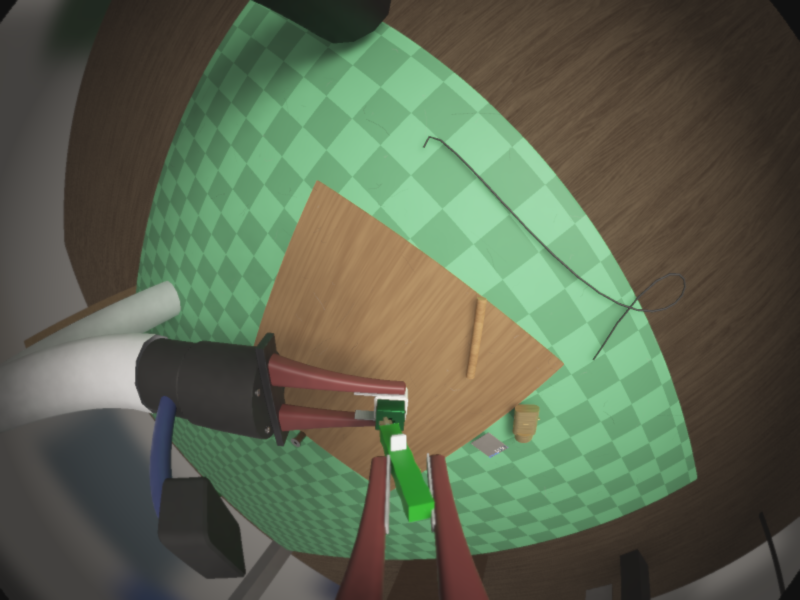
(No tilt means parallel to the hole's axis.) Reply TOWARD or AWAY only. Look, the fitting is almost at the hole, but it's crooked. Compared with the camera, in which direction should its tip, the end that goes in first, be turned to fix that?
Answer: TOWARD
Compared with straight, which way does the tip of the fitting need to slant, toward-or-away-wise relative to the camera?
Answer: Toward the camera
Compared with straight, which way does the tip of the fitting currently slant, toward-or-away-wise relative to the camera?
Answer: Away from the camera
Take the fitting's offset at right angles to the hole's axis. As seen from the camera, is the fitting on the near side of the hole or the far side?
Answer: near
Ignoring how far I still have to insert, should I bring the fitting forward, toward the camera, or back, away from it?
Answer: I should bring it back.
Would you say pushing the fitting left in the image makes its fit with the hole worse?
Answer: Yes
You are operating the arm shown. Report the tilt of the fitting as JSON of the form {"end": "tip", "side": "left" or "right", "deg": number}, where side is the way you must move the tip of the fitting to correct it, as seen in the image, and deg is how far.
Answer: {"end": "tip", "side": "right", "deg": 13}
